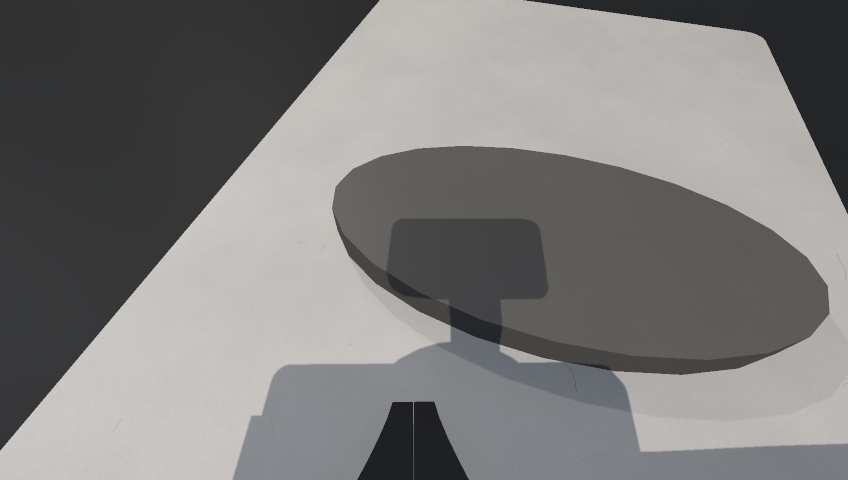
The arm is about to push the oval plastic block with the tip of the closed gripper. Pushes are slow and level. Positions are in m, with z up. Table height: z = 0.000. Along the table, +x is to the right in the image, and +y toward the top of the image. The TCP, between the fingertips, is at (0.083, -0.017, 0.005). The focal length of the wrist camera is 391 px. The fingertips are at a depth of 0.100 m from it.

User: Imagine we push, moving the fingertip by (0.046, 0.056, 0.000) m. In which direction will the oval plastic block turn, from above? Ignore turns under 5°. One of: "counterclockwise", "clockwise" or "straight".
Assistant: straight

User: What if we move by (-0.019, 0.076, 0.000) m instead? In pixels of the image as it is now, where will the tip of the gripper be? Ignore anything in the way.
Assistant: (366, 203)

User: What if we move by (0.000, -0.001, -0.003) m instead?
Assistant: (413, 432)

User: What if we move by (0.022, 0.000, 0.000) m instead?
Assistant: (498, 426)

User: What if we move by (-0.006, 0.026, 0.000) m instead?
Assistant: (393, 330)

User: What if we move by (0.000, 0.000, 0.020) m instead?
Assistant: (413, 406)
